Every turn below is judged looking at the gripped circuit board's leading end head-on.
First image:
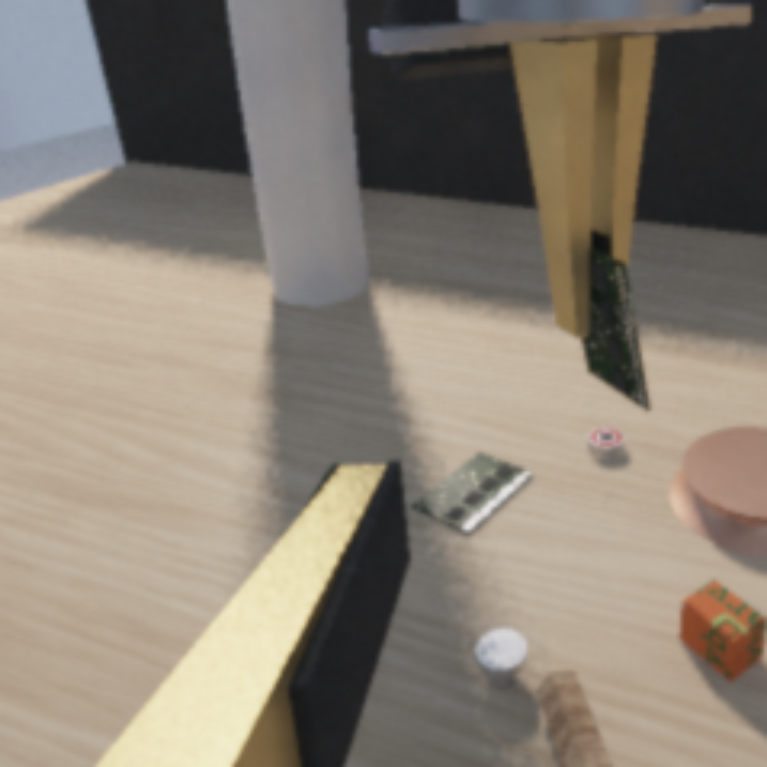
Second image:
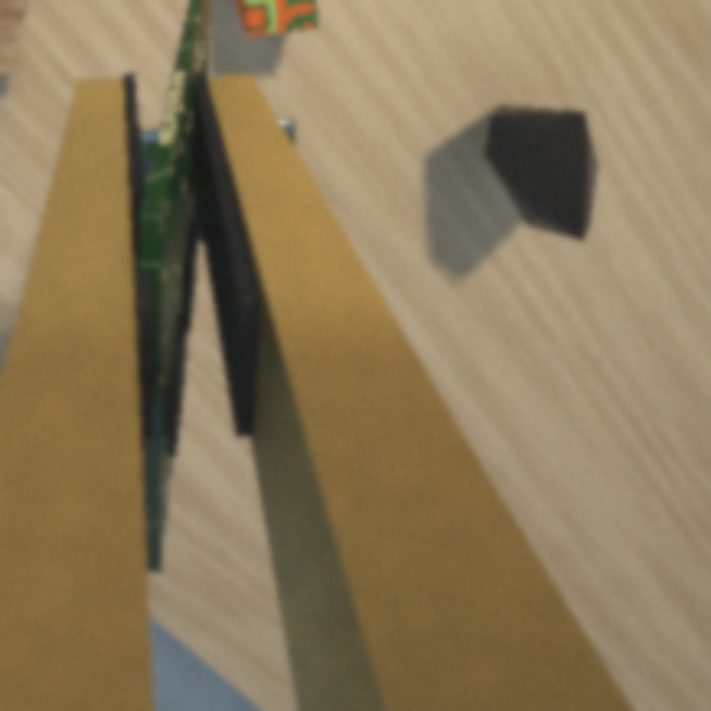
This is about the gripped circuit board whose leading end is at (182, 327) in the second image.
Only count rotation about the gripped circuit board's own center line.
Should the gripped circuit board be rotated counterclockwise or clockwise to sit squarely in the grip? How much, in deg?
10.6° clockwise
